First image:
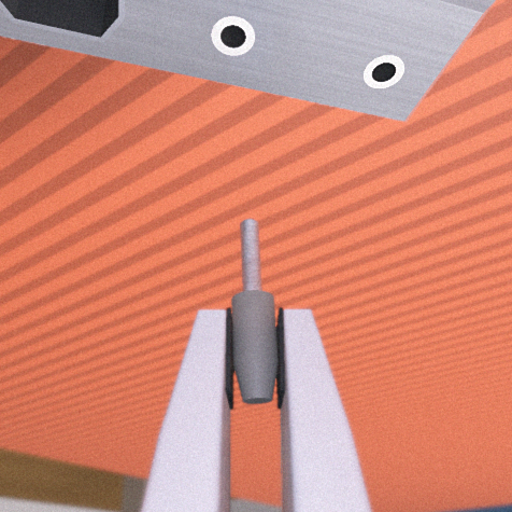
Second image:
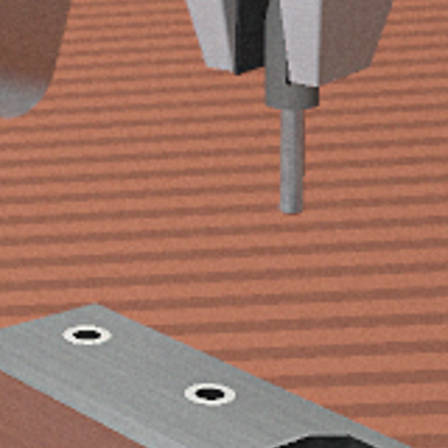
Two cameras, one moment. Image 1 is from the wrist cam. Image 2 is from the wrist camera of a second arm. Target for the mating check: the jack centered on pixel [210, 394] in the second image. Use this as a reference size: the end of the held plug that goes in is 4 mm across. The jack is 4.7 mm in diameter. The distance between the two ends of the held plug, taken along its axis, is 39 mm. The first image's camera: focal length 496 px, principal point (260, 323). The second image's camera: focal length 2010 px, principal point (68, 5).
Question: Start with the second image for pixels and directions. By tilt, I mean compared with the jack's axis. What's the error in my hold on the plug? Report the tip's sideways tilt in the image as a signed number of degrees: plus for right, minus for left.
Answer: 2°

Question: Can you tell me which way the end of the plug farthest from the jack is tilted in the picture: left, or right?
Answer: Left

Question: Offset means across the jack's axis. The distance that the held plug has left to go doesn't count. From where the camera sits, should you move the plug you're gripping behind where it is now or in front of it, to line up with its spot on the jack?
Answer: In front

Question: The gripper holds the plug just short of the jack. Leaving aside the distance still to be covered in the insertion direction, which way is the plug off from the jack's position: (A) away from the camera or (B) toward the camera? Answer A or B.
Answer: A

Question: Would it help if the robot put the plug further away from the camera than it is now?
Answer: No

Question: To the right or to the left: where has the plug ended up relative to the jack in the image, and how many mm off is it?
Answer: To the right, 12 mm

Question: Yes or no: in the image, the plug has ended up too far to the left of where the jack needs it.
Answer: No

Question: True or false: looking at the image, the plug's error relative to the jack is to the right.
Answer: True
